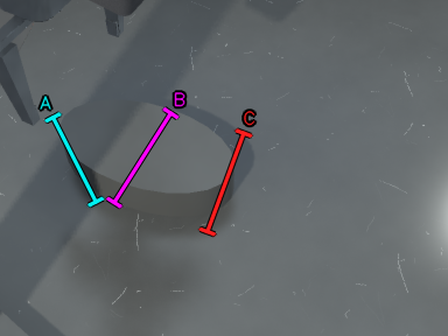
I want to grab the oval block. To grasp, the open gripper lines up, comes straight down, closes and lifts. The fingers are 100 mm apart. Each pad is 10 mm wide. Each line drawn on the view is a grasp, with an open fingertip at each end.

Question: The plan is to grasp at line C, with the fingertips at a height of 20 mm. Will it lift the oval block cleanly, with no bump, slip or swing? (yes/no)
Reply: no
